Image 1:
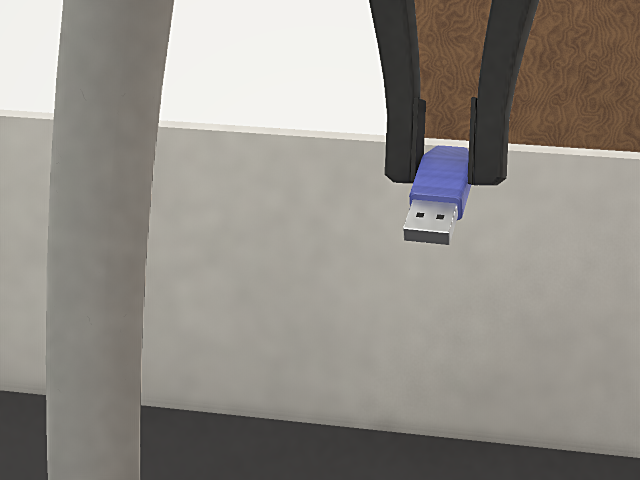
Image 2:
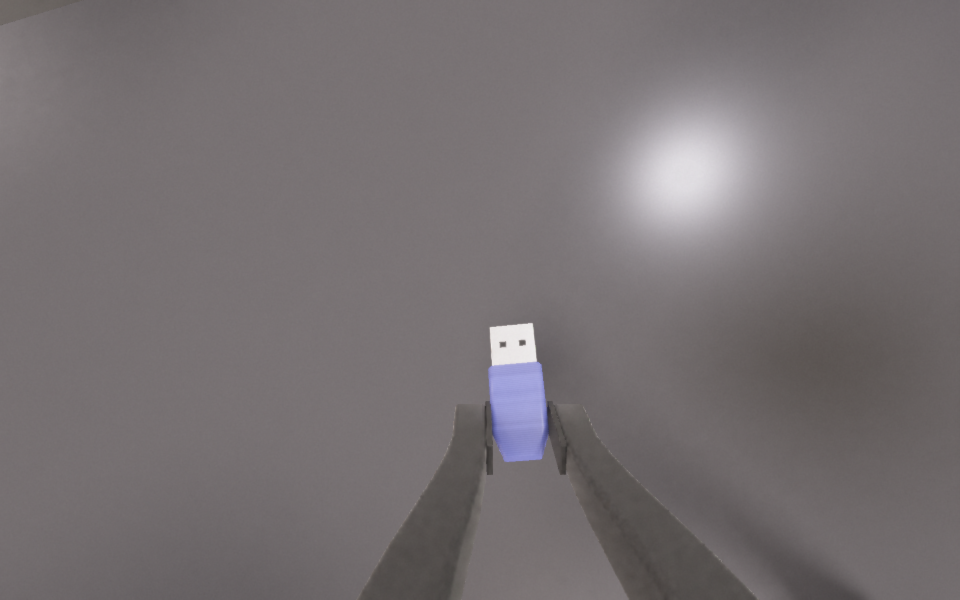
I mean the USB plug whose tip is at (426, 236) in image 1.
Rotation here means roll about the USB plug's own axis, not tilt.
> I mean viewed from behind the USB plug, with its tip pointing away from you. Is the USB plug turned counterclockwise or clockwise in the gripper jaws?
counterclockwise
